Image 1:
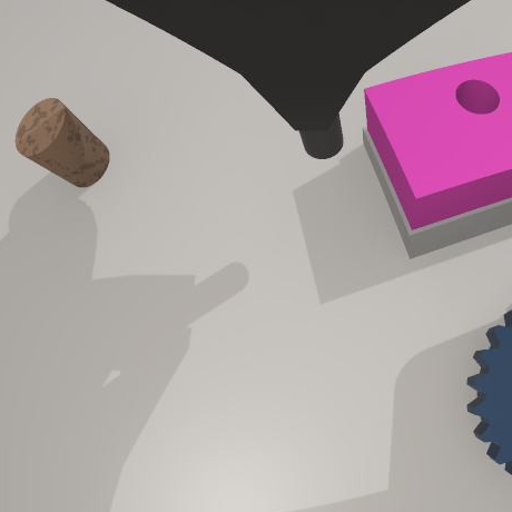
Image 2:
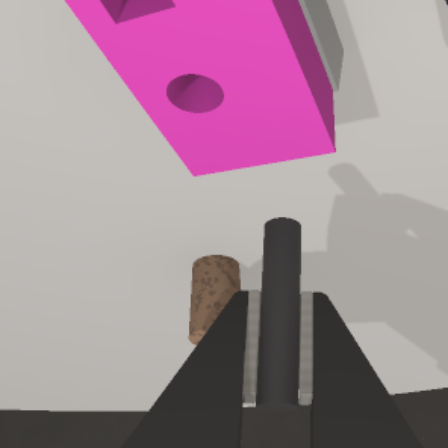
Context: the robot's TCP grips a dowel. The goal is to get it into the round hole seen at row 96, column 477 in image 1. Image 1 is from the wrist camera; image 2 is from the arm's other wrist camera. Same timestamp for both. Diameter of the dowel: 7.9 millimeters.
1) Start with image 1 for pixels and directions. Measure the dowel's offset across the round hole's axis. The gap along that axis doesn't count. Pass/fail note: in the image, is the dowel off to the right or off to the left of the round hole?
Off to the left

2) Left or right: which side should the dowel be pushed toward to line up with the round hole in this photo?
right

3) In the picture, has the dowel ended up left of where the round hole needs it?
Yes

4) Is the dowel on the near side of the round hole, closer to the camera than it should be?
Yes

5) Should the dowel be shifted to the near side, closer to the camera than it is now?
No

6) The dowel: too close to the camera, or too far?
Too close
